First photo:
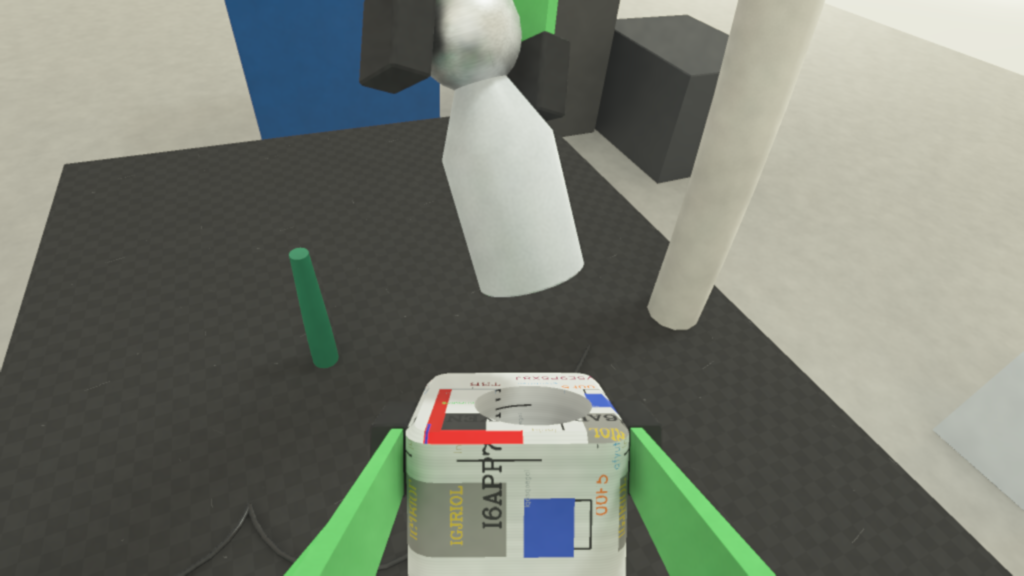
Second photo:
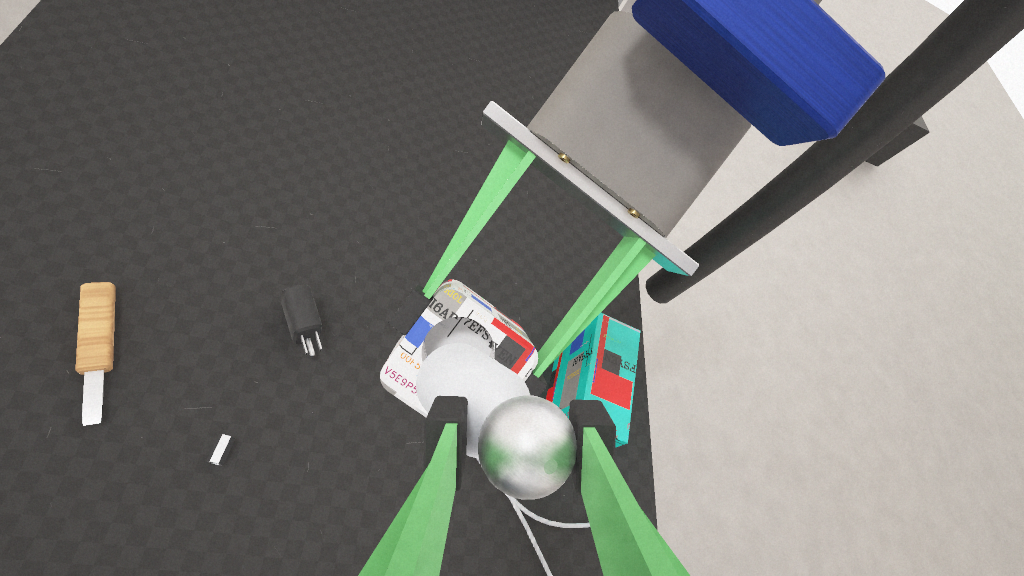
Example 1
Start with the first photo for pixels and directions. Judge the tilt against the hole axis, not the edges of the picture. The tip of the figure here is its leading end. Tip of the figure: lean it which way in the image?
Left
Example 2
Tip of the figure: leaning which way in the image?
Right
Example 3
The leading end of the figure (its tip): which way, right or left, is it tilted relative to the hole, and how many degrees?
Right, 15°
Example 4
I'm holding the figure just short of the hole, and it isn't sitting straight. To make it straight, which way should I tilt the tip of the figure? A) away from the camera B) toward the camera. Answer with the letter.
B
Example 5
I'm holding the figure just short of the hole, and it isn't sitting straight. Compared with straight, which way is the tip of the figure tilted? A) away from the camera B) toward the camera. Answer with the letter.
A
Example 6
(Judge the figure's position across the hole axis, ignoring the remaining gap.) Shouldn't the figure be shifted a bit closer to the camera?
Yes
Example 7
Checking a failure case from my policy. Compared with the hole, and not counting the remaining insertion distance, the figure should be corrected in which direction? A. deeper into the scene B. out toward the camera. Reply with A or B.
B
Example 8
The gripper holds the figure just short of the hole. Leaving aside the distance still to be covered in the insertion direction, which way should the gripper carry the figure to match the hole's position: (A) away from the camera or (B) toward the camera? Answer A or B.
B
